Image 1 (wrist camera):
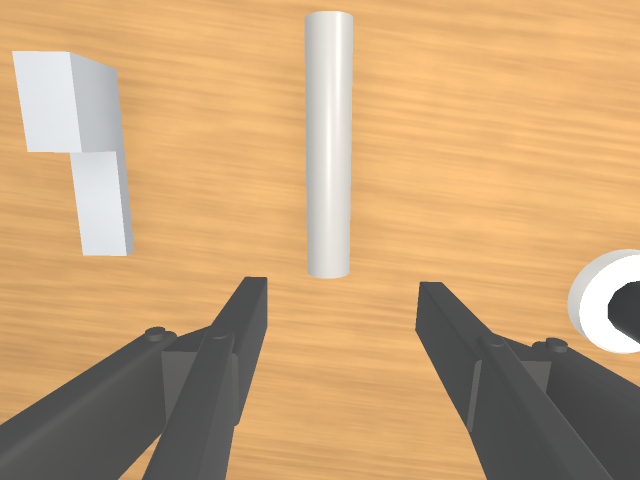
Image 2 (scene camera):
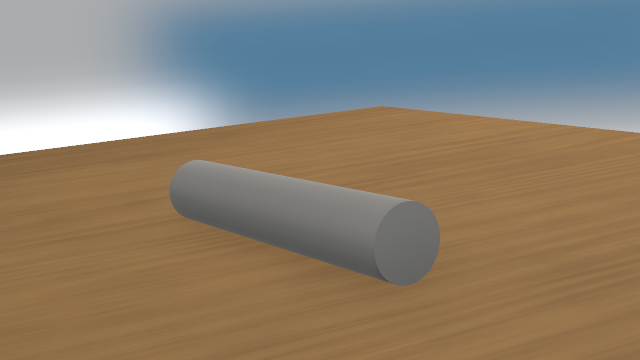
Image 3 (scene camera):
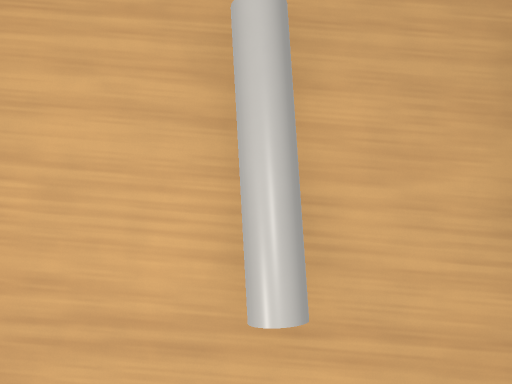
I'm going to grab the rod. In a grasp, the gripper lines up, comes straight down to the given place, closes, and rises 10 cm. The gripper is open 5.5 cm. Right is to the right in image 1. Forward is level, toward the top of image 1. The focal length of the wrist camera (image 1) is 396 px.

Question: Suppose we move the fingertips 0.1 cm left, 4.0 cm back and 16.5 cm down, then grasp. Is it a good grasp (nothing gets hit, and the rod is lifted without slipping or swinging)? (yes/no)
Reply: no
